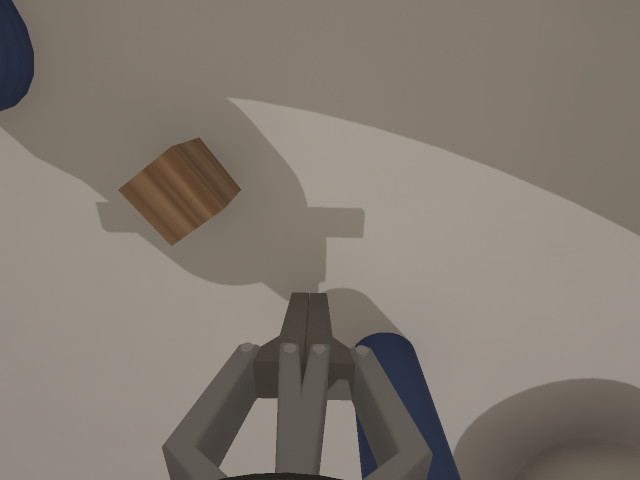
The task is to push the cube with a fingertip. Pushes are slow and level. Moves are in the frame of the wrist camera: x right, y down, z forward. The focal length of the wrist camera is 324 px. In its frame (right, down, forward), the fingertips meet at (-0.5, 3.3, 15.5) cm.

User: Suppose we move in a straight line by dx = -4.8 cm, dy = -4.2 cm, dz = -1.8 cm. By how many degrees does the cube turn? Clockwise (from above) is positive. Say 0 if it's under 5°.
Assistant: 33

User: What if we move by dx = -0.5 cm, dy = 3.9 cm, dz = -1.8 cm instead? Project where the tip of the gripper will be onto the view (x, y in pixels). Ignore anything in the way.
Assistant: (295, 408)

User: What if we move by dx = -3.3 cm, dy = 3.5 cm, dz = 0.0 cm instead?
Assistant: (240, 380)

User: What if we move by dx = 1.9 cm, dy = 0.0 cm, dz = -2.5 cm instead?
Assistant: (354, 321)
